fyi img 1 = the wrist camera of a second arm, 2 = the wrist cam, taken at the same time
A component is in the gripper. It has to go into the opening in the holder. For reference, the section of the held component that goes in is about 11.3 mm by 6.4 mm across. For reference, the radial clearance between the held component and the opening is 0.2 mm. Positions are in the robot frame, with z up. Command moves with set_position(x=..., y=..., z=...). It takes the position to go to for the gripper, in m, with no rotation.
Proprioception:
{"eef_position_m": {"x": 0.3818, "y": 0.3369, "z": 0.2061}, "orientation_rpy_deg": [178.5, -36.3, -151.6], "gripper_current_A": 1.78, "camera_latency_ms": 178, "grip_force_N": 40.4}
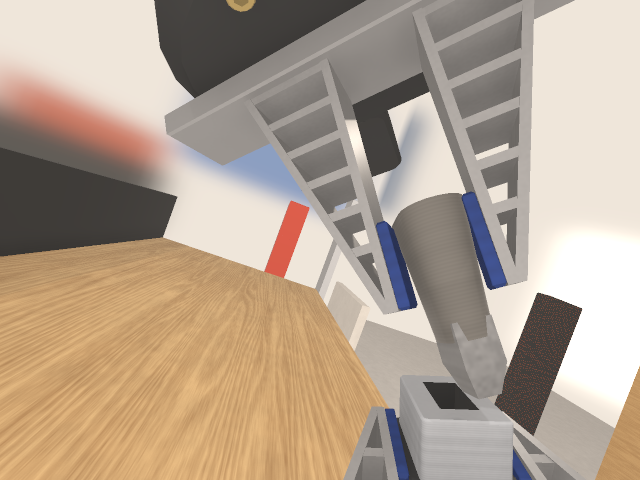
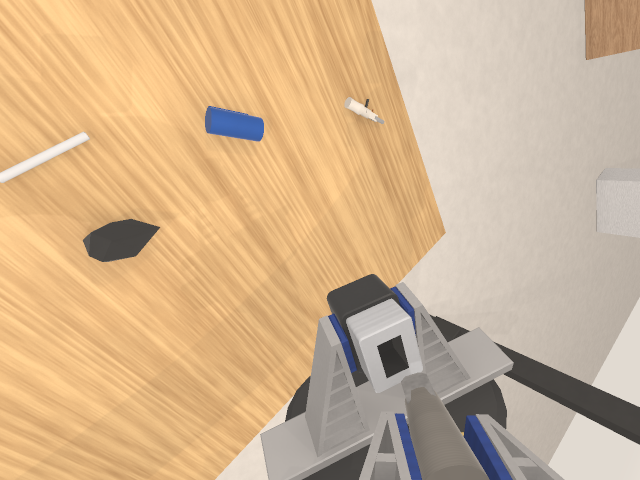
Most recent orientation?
[178.5, -36.3, -151.6]
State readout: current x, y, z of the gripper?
{"x": 0.3818, "y": 0.3369, "z": 0.2061}
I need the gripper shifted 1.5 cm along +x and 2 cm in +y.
set_position(x=0.3968, y=0.3569, z=0.2061)
